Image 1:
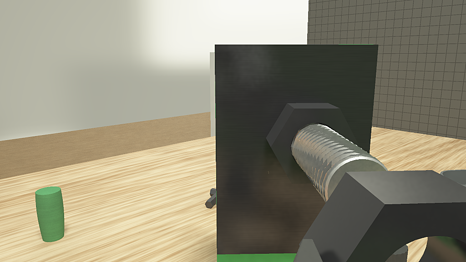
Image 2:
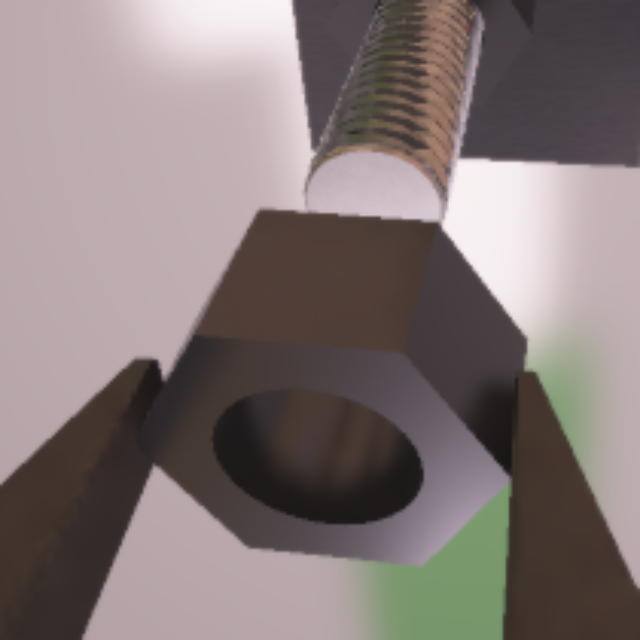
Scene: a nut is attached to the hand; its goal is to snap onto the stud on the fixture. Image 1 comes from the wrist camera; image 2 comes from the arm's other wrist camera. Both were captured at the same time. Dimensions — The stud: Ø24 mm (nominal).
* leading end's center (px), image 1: (382, 241)
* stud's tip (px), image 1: (359, 190)
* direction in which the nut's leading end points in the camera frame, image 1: [-0.06, -0.20, 0.98]
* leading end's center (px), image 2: (361, 324)
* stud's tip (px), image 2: (373, 205)
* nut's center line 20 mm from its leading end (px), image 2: (318, 457)
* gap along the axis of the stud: 28 mm
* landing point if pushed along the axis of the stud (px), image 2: (398, 191)
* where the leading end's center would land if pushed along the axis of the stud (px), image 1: (346, 199)

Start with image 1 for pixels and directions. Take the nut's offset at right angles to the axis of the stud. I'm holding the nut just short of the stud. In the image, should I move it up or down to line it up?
up

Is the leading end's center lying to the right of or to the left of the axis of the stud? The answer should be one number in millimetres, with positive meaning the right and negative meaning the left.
-4

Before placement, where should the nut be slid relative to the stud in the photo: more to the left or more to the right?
It should be slid more to the right.

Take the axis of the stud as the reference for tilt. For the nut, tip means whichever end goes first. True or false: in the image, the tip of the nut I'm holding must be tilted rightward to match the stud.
True

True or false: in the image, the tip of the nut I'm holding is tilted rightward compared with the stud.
False
